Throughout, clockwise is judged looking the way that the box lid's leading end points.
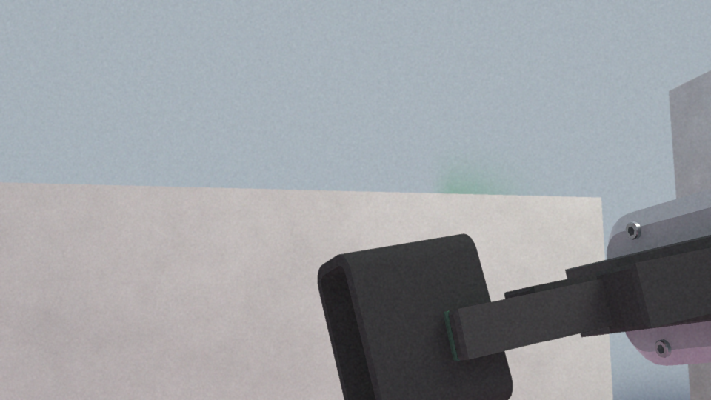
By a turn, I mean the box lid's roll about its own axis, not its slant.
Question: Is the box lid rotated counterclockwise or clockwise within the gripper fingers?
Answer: Clockwise
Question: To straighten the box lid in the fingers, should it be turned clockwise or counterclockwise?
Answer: Counterclockwise
